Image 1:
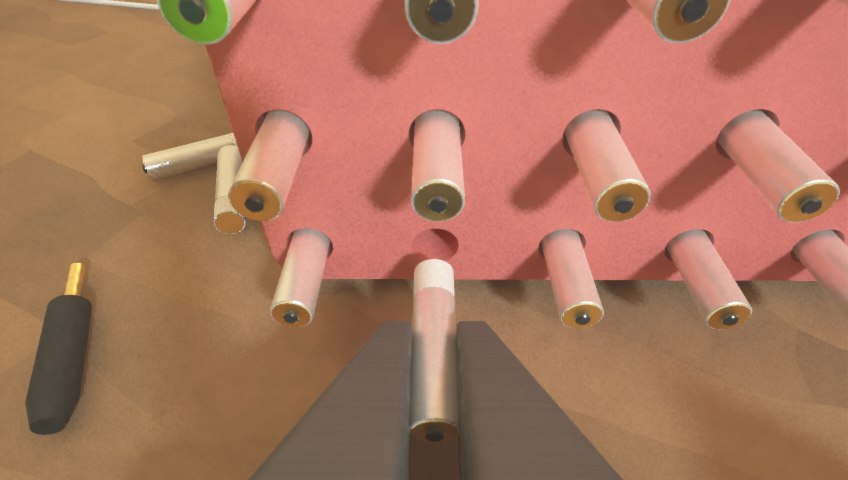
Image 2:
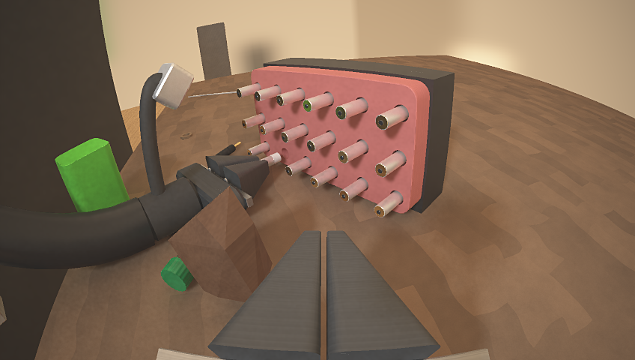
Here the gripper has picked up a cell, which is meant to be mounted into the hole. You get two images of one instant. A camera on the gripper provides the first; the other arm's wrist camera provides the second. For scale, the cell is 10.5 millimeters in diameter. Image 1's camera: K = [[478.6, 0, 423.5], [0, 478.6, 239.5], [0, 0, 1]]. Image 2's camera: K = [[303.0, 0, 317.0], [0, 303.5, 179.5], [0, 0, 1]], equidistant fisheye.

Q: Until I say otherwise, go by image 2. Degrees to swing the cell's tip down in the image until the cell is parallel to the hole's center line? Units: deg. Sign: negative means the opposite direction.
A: 0

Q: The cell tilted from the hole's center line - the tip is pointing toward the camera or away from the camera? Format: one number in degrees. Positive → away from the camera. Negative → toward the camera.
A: 0

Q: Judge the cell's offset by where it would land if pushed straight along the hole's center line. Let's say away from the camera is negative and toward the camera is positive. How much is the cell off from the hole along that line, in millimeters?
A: -0.7 mm

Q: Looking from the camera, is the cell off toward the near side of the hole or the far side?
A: Far side
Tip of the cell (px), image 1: (433, 271)
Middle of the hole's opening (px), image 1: (435, 245)
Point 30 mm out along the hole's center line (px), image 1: (436, 334)
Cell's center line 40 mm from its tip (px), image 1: (434, 413)
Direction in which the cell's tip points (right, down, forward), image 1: [0.01, -0.69, 0.73]
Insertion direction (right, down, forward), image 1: [0.01, -0.69, 0.73]
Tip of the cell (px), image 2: (278, 156)
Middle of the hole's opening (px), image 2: (285, 153)
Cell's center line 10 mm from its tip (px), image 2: (271, 160)
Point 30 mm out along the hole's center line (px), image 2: (263, 163)
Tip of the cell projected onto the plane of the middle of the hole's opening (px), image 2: (285, 153)
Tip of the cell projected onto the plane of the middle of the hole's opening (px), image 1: (433, 247)
